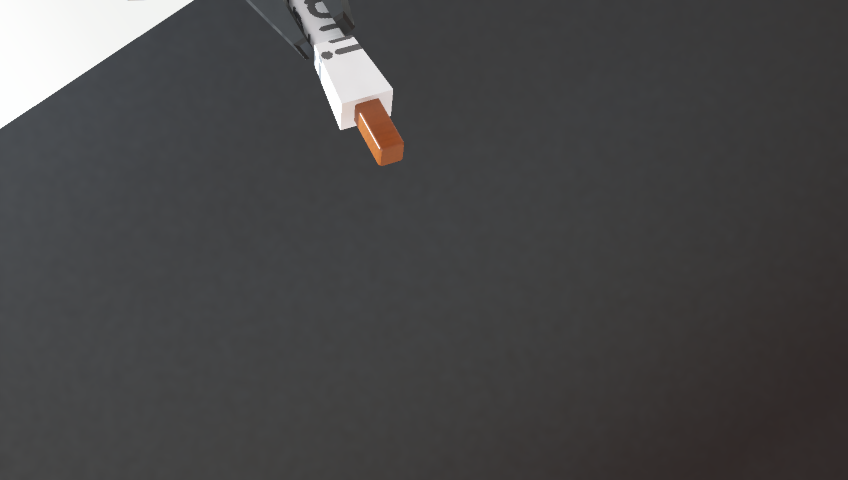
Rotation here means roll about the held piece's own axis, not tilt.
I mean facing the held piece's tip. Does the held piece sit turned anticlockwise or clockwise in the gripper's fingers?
clockwise
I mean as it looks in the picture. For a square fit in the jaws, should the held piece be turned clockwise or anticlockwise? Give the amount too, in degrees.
anticlockwise, 27°
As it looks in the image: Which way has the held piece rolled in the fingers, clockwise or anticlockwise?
clockwise
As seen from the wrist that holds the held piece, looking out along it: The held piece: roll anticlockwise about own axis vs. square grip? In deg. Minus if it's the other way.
27
